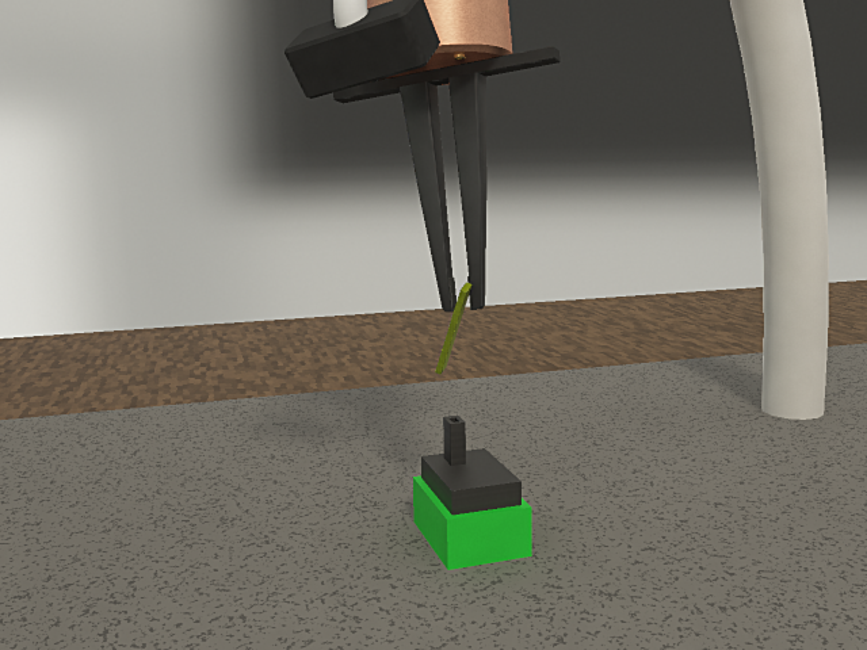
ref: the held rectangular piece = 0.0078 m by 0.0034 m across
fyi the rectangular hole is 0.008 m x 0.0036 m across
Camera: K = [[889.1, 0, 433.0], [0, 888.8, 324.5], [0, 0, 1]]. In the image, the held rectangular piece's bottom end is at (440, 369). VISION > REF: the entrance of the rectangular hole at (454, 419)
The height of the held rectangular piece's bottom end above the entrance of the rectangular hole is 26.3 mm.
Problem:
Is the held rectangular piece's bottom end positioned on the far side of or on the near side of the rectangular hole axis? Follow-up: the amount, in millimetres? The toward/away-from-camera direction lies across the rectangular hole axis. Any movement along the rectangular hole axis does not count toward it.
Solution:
Can't tell exactly from this view: probably between 2.0 mm to the near side and 8.0 mm to the far side. I'd look again from closer, or from another side.

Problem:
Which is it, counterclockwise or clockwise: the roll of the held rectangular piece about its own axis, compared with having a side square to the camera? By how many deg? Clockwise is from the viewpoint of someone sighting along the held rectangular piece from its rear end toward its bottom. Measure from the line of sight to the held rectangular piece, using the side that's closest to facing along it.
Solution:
Can't tell exactly from this view: probably between 48.0 deg clockwise and 5.0 deg clockwise. A closer look or another angle would help.

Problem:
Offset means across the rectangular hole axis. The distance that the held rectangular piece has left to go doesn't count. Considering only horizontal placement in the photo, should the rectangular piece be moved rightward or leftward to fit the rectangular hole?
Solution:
It should be moved rightward.

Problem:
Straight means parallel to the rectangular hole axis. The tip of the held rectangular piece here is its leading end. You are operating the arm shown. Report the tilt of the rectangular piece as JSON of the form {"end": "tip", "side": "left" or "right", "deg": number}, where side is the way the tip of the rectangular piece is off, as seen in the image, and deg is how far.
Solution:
{"end": "tip", "side": "left", "deg": 13.6}

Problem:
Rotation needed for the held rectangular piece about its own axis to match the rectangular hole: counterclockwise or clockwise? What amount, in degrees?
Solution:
Hard to tell from this view: somewhere between 34.0 deg counterclockwise and 77.0 deg counterclockwise. A closer look or another angle would help.

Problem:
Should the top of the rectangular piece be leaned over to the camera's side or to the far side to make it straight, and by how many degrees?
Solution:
To the far side, 29.2 degrees.

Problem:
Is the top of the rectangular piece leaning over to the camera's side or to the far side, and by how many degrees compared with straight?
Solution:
To the camera's side, 29.2 degrees.

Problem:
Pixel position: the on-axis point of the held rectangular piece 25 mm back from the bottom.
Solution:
(451, 335)

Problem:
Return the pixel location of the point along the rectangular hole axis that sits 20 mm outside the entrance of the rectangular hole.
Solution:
(453, 382)

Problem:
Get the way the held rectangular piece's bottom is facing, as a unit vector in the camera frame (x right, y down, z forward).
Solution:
[-0.21, 0.74, 0.64]

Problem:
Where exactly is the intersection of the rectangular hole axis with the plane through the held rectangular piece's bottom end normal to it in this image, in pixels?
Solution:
(453, 371)
